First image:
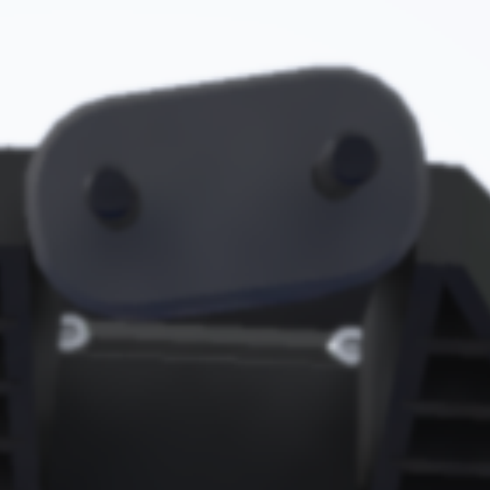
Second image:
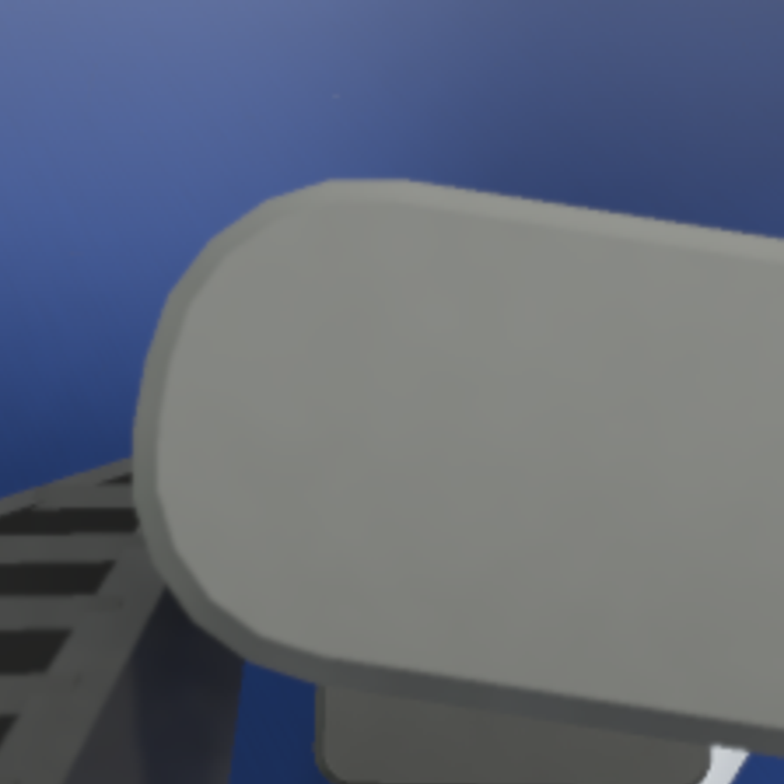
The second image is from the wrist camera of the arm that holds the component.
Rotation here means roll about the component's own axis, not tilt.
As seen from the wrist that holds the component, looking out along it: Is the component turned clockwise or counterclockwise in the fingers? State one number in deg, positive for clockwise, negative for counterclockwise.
+10
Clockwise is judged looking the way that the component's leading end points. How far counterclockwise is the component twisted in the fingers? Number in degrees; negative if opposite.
-10
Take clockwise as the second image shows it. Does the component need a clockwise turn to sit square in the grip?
No
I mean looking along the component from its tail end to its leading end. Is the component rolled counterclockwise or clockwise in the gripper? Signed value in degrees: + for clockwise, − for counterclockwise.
+10
